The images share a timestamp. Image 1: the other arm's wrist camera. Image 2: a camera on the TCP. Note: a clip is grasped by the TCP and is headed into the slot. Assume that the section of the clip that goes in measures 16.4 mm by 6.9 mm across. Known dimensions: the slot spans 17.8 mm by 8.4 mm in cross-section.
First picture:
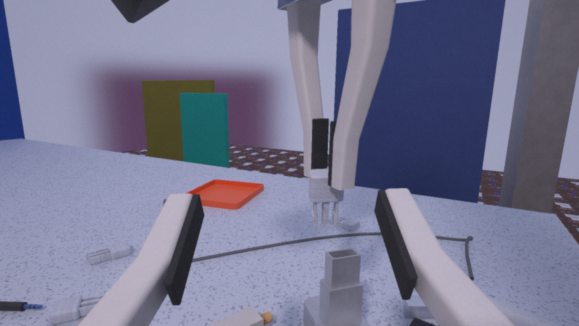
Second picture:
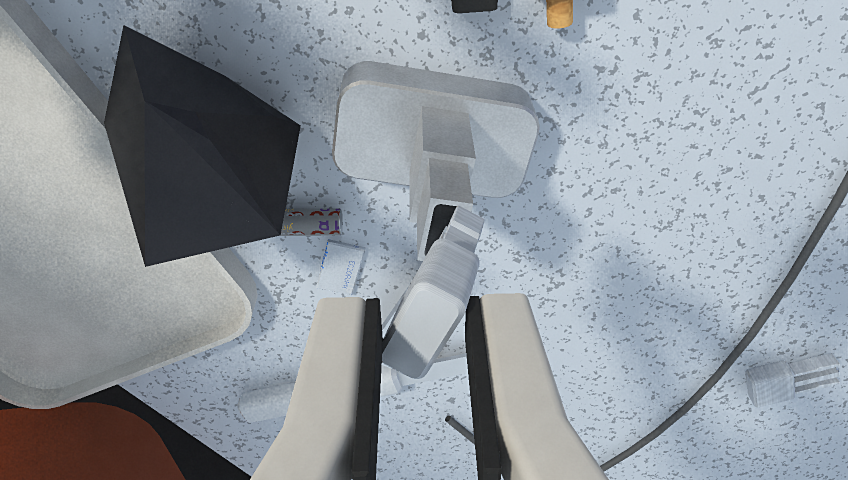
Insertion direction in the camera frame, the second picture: [-0.02, -0.59, 0.81]
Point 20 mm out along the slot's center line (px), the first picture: [344, 225]
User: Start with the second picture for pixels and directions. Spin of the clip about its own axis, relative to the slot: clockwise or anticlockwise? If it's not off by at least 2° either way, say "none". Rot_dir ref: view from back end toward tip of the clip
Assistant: Clockwise
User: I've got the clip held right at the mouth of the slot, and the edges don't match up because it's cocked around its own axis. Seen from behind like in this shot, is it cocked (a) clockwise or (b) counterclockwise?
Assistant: a
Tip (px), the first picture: [324, 224]
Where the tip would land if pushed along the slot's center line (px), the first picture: [323, 257]
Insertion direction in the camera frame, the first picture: [-0.01, 0.98, 0.21]
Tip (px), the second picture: [456, 237]
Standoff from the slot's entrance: 22 mm
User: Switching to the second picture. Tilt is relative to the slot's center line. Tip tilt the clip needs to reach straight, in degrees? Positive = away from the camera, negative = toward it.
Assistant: -10.0°
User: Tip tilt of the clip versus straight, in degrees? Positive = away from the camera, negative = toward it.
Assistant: +10.0°
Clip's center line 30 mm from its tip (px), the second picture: [429, 309]
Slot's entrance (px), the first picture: [343, 253]
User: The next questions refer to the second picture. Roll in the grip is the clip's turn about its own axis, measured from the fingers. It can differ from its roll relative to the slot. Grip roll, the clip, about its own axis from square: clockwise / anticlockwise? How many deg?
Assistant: Clockwise, 26.4°
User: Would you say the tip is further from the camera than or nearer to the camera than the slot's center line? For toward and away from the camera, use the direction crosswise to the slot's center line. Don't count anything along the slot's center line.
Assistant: Nearer
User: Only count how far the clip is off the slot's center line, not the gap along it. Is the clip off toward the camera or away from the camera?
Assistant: toward the camera
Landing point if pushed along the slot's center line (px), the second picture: [452, 186]
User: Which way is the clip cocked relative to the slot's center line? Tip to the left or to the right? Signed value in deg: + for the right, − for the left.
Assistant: 12.6
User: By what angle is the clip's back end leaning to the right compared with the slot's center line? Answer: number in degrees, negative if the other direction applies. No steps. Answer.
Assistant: -12.6
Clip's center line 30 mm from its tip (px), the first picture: [326, 184]
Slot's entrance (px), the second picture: [444, 233]
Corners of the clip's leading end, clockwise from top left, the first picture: [312, 222], [335, 221], [337, 227], [313, 229]
